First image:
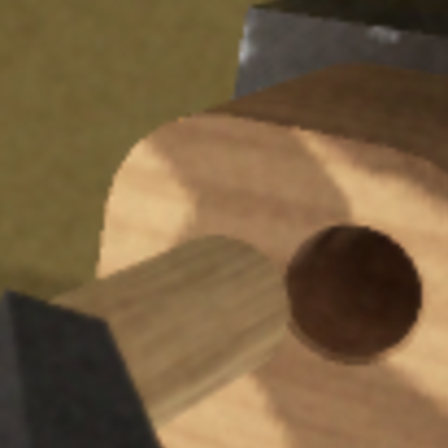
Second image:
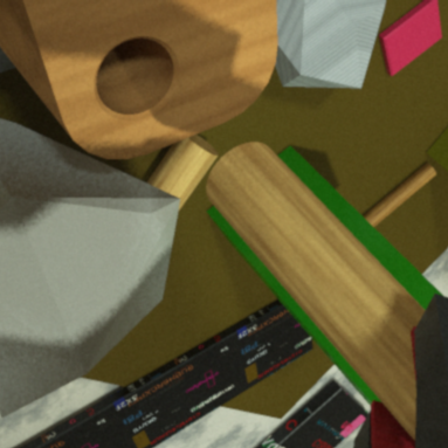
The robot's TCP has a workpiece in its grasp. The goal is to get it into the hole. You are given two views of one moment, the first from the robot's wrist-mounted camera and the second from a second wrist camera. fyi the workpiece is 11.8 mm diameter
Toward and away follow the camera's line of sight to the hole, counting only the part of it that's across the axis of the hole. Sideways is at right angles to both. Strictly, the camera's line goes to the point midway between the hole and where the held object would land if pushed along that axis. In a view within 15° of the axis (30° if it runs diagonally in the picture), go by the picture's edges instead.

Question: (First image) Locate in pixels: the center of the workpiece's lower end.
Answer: (219, 305)
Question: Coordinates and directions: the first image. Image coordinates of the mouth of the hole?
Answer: (349, 292)
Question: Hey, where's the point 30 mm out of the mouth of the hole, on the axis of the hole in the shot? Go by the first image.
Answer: (222, 385)
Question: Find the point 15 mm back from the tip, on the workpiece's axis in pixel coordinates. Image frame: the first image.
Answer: (138, 347)
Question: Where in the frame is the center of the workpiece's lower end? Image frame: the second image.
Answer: (241, 175)
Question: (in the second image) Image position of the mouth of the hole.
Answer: (138, 80)
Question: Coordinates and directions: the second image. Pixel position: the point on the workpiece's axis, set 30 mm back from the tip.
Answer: (365, 313)
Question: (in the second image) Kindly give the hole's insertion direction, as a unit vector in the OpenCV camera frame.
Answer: [-0.61, -0.66, 0.44]
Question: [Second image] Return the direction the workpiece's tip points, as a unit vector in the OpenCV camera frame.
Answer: [-0.61, -0.68, 0.40]
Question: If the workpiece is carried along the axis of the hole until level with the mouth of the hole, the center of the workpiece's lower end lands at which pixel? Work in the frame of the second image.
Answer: (163, 93)
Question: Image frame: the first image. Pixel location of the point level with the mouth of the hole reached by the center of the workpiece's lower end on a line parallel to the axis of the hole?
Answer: (318, 243)
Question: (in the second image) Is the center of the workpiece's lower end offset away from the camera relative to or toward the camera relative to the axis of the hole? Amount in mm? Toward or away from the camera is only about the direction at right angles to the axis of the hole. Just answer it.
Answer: away, 5.2 mm
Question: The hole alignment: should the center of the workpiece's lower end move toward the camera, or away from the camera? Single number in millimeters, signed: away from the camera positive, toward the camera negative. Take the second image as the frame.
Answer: -5.2
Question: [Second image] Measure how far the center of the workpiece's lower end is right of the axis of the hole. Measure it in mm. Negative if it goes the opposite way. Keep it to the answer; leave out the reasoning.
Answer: 1.6
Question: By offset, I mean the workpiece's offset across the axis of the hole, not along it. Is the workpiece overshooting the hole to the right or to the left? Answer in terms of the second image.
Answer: right
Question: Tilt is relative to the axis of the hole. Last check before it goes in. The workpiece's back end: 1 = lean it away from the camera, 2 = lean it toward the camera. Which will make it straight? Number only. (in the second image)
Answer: 2
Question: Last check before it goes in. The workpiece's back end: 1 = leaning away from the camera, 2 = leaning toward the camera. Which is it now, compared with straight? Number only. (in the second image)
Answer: 1
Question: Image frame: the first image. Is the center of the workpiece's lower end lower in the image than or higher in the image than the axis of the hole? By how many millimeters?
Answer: higher, 4.2 mm
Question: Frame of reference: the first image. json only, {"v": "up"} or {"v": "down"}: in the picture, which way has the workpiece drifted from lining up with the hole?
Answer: {"v": "up"}
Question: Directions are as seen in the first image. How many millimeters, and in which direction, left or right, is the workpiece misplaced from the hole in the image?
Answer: 3.5 mm, left
